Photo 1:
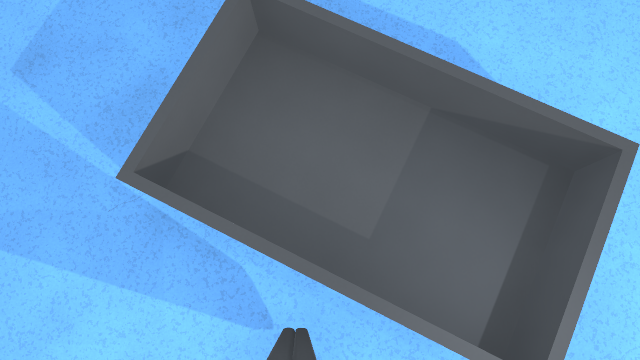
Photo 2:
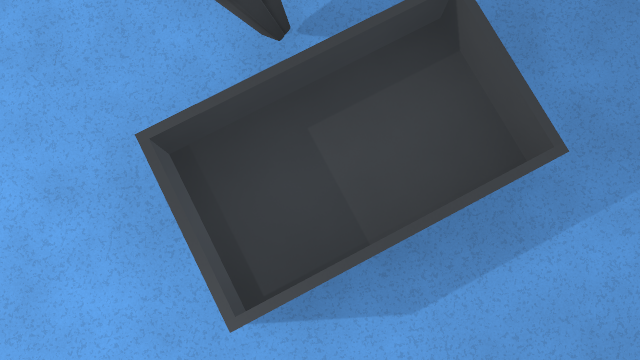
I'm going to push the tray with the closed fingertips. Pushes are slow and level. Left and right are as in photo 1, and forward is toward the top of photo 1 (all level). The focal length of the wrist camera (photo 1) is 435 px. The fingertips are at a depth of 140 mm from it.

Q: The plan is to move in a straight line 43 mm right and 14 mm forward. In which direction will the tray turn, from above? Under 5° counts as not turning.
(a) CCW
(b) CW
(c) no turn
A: a

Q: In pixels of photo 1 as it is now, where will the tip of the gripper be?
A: (428, 298)

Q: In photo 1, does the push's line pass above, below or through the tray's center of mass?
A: Below it

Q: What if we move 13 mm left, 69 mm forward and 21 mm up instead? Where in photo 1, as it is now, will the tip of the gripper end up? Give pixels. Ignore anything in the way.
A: (252, 116)
